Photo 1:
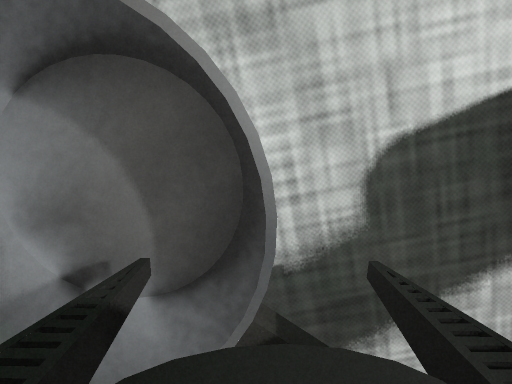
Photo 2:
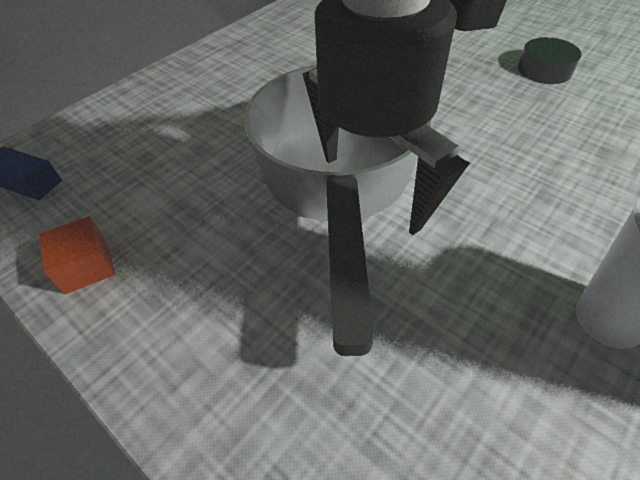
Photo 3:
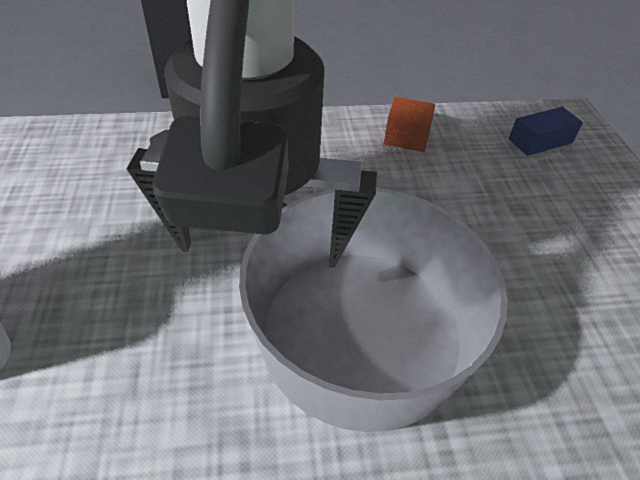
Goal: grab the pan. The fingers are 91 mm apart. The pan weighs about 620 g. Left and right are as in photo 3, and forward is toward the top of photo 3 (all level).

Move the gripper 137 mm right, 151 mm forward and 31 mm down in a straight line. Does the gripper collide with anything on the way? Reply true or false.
true
